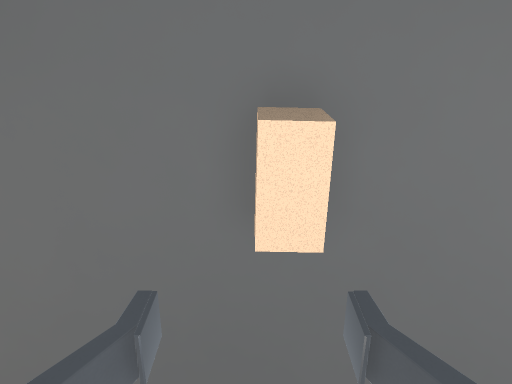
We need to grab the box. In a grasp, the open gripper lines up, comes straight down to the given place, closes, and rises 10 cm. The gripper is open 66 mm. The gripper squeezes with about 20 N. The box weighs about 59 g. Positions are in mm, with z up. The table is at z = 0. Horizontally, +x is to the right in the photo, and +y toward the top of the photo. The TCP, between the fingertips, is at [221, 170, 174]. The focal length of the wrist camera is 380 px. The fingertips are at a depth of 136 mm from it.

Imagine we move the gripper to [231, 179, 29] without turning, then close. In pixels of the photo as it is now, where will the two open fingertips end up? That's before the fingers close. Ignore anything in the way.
[220, 168] and [314, 168]

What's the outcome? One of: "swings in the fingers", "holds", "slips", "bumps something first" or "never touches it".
bumps something first
